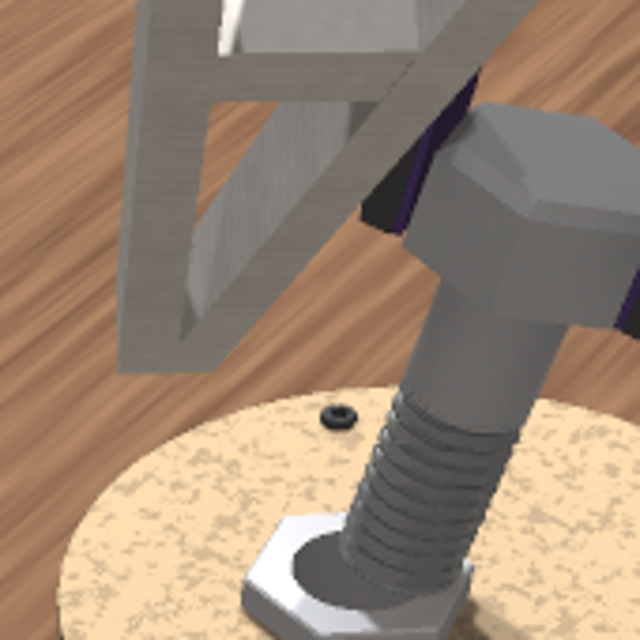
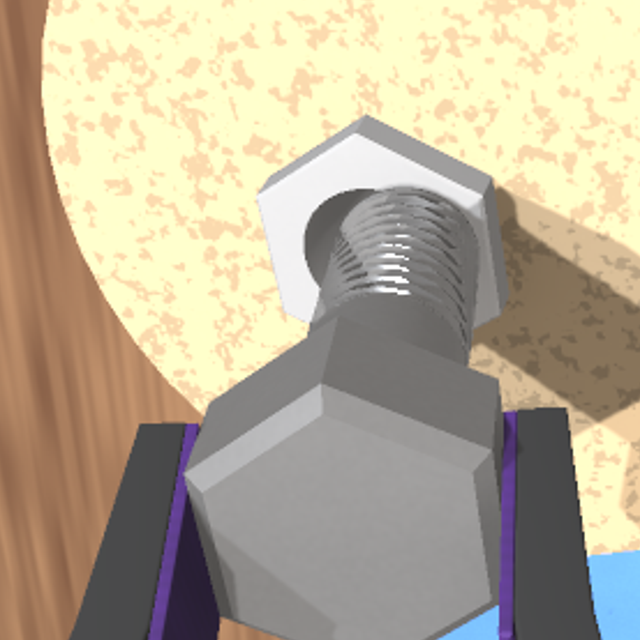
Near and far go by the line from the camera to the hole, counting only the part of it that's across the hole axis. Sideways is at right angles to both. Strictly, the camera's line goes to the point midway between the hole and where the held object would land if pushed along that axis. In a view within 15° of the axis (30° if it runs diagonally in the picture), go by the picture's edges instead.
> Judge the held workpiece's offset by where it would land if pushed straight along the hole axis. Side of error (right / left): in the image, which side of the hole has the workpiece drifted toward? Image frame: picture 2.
Right
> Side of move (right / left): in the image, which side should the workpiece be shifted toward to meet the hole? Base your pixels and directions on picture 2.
Left
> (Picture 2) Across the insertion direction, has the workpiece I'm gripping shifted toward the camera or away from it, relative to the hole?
It has shifted toward the camera.
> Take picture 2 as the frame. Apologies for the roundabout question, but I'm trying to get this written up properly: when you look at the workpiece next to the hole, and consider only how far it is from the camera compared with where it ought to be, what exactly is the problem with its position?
It's too close to the camera
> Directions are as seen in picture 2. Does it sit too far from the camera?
No.
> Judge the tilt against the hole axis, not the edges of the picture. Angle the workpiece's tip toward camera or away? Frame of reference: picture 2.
toward
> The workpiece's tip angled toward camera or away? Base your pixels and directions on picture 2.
away
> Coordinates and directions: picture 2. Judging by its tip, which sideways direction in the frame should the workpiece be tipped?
Right
